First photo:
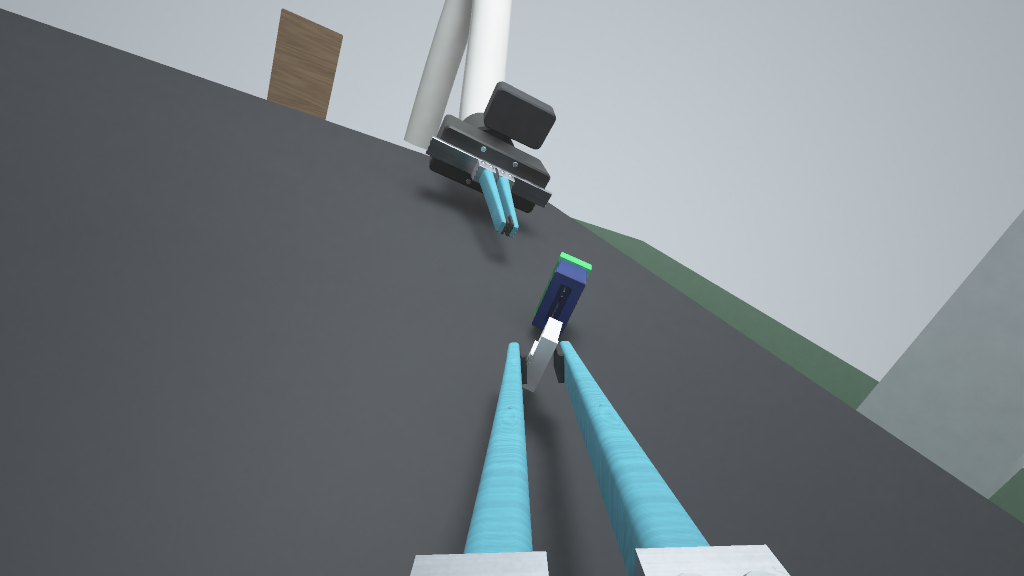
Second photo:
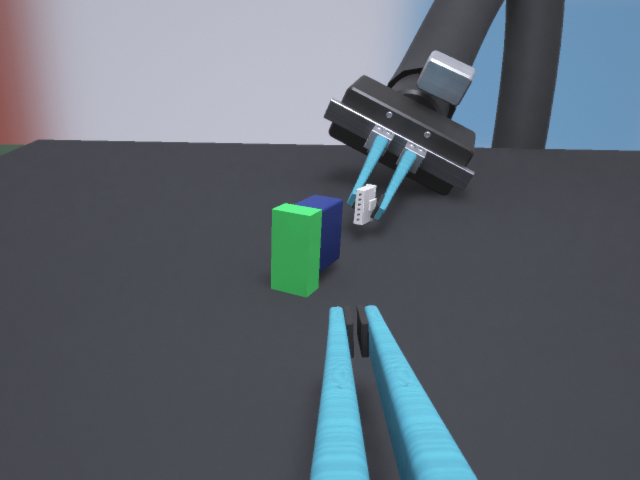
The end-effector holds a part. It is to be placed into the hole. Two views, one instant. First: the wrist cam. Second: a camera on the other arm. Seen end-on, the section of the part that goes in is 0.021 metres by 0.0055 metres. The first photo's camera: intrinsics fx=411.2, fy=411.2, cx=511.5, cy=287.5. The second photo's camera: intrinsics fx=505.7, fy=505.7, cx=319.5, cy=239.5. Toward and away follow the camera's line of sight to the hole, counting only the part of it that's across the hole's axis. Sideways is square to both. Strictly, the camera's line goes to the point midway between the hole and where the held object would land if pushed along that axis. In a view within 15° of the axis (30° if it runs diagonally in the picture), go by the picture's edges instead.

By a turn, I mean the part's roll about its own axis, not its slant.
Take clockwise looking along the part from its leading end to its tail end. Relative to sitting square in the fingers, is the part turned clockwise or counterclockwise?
counterclockwise
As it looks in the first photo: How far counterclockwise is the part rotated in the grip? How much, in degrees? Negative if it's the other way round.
-23.0
